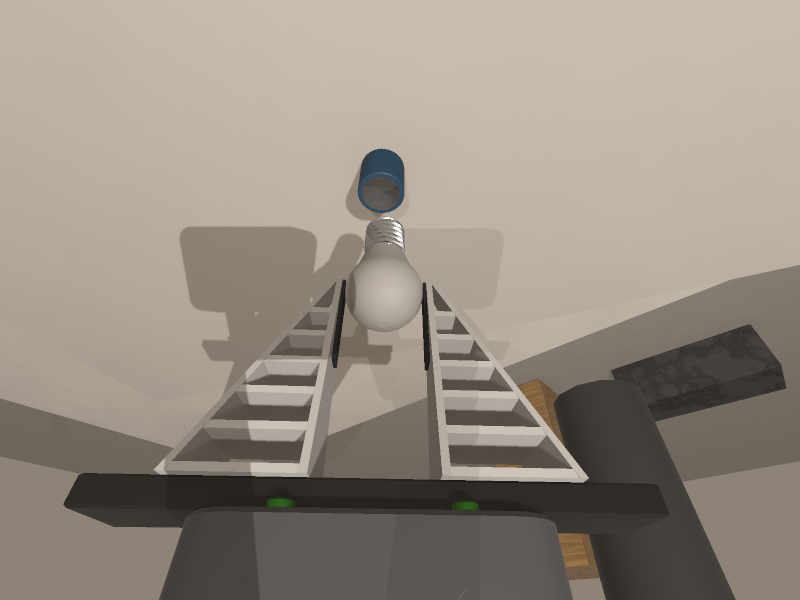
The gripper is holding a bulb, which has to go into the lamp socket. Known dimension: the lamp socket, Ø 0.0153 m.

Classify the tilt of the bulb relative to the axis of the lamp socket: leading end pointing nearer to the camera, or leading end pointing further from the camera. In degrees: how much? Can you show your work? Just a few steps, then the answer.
Leading end at x=385, y=231
30 mm back along its center line: x=384, y=295
If it were straight, that would be at x=382, y=292
The difference has a component of 2.4 px further from the camera
At about 2.2 px/mm, that's 2.4 / 2.2 = 1.1 mm
Its rear end leans asin(1.1 / 30) = 2° that way, so its leading end points nearer to the camera
So: 2° nearer

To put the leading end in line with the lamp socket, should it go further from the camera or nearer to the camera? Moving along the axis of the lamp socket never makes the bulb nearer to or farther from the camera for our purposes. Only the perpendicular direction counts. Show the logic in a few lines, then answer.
Leading end at x=385, y=231, lamp socket at x=381, y=194
Gap along the axis ≈ 24.6 mm
Pushed straight in, it lands at x=386, y=192
Its miss has a component of 2.0 px nearer to the camera
Scale that way ≈ 2.17 px/mm
Offset = 2.0 / 2.17 = 0.9 mm
So: Further
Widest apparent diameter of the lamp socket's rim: 38 px
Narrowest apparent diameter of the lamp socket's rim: 33 px
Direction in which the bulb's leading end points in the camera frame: [-0.01, -0.77, 0.63]
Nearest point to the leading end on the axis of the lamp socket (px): x=378, y=232
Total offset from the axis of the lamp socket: 2.5 mm
